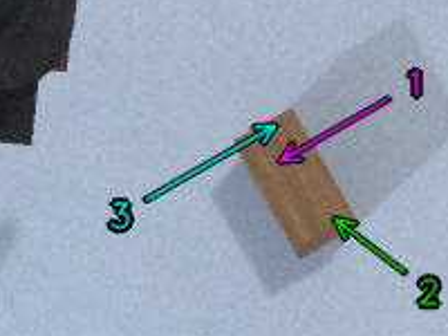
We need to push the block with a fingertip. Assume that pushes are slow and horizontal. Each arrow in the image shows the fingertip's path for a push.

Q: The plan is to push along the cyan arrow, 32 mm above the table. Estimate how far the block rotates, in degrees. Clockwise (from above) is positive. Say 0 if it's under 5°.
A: 32
